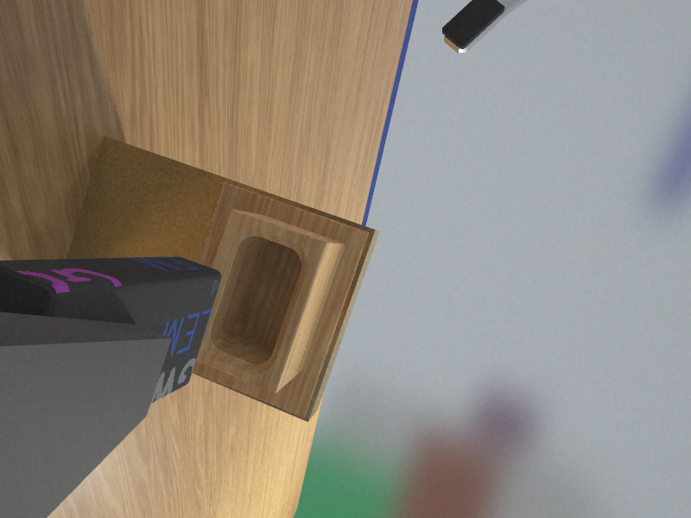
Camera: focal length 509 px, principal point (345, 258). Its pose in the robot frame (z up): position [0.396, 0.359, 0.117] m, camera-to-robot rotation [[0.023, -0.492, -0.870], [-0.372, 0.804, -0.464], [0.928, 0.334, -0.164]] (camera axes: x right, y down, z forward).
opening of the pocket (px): (252, 300)
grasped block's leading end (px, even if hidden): (181, 320)
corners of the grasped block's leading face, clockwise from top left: (176, 257), (221, 273), (187, 384), (143, 366)
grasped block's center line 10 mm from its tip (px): (156, 327)
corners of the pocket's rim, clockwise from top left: (240, 230), (304, 253), (264, 371), (202, 346)
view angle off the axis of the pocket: 21 degrees
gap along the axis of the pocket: 25 mm
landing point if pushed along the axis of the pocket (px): (230, 307)
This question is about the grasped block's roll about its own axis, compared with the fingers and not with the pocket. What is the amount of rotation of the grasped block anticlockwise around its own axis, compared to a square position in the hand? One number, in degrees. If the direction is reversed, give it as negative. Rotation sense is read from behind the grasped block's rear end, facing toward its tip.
1
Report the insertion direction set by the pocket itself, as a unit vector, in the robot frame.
[-0.84, -0.54, 0.00]
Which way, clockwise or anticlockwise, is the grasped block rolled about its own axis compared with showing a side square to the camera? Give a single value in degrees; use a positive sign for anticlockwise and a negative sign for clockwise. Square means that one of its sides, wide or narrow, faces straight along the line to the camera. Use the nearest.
-34
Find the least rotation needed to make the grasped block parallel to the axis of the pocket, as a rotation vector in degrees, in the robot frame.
[0, 0, 0]
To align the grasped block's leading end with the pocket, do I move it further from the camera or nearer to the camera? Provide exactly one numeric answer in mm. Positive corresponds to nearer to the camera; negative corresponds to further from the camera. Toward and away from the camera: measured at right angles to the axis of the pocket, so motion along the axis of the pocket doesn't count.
6
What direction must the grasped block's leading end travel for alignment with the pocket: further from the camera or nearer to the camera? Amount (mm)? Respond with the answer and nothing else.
nearer, 6 mm
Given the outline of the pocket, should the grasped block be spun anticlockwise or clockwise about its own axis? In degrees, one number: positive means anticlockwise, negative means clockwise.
-1
